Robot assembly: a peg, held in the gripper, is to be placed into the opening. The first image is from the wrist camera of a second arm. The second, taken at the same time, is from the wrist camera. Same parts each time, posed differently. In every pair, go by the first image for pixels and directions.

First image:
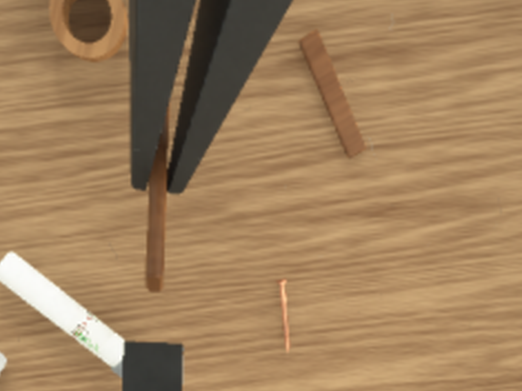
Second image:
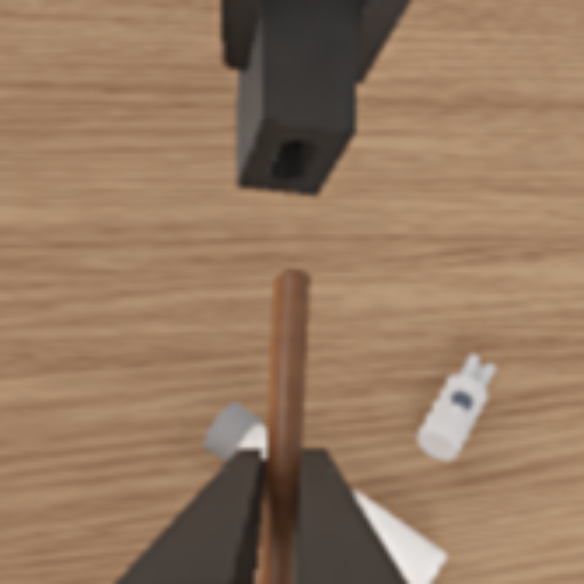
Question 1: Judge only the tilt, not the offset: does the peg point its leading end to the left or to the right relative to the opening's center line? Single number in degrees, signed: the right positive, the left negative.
0
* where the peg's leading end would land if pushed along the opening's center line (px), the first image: (152, 344)
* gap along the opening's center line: 13.3 mm

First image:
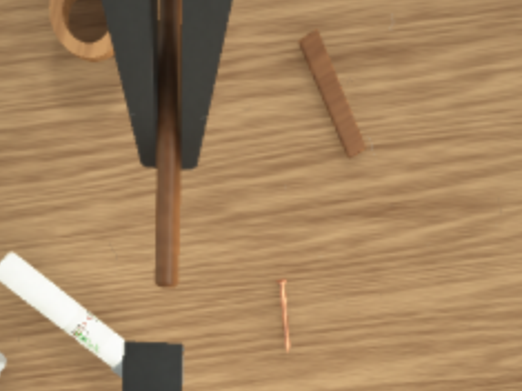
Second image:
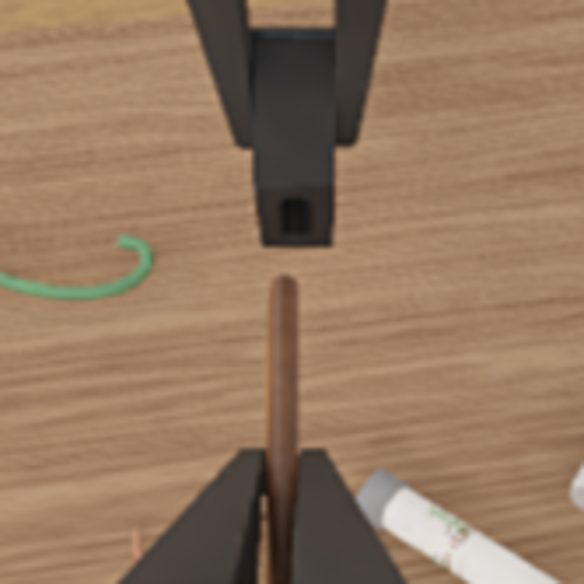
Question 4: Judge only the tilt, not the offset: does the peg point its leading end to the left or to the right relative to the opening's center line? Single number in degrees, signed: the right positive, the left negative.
1
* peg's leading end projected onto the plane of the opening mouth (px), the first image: (165, 344)
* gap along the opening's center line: 12.2 mm

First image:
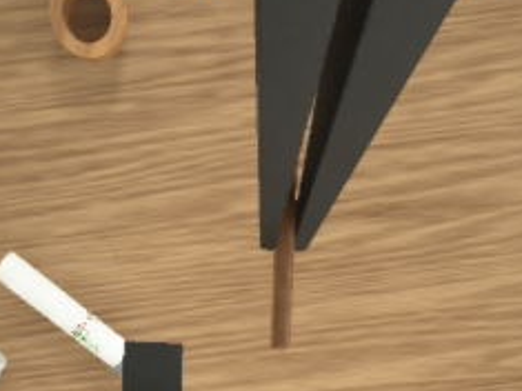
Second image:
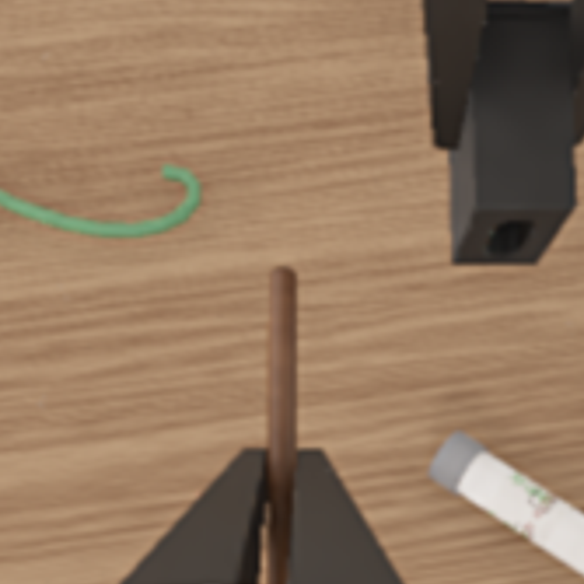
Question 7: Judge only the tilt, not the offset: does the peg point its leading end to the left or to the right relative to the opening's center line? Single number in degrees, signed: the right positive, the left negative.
0
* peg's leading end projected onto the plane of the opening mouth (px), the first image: (279, 350)
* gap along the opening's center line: 0.2 mm
